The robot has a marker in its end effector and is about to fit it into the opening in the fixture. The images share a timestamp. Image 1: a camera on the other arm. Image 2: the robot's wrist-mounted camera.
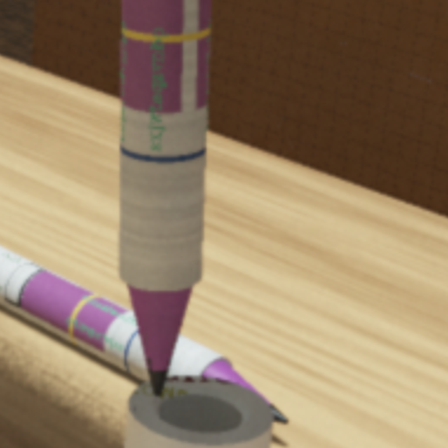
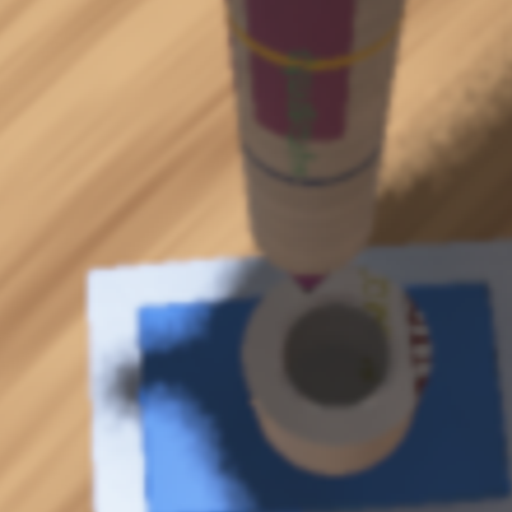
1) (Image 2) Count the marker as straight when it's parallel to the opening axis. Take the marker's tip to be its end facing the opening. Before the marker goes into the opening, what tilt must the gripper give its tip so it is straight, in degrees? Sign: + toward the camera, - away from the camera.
-3°
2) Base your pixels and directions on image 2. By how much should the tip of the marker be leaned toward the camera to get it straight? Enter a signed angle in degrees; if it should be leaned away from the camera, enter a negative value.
-3°
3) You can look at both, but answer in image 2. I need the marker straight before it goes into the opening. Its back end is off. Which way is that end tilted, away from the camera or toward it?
Away from the camera.
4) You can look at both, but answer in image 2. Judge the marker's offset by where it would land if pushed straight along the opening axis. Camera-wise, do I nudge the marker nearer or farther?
nearer
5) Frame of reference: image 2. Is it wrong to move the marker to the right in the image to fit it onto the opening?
No
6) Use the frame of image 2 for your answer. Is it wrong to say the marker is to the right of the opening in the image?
Yes
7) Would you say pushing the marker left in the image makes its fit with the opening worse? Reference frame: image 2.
Yes
